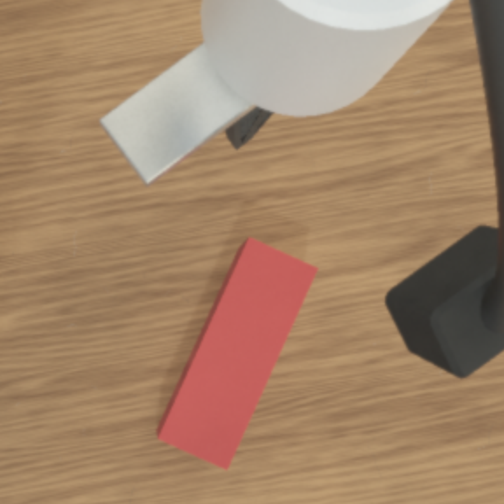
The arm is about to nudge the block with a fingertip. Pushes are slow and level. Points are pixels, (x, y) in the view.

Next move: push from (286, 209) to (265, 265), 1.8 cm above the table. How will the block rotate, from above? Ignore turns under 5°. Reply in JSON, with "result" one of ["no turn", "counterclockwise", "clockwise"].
{"result": "no turn"}
